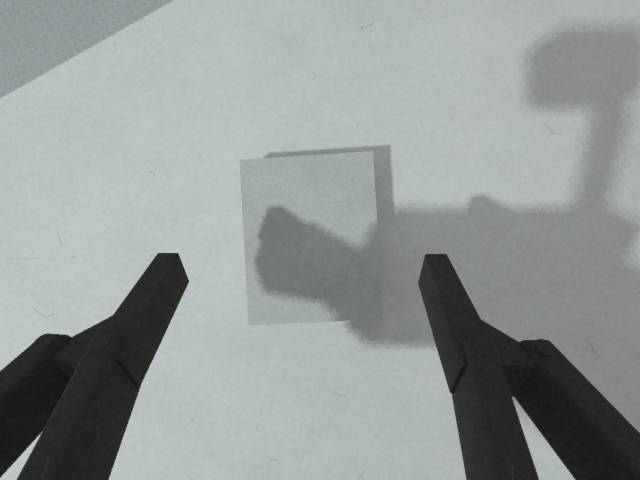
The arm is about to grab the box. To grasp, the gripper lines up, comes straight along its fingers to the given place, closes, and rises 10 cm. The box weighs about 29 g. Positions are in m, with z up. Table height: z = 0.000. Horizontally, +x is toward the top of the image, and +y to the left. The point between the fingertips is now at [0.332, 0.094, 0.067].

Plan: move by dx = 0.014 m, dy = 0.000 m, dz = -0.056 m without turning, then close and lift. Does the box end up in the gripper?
Yes.

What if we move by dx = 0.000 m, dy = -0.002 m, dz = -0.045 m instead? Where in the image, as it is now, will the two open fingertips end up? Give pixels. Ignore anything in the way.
[227, 261] and [399, 262]

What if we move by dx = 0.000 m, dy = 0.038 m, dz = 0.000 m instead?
[81, 267] and [314, 269]

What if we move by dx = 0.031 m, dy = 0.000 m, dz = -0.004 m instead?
[189, 184] and [417, 184]

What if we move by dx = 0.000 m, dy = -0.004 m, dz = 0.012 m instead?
[181, 270] and [445, 272]
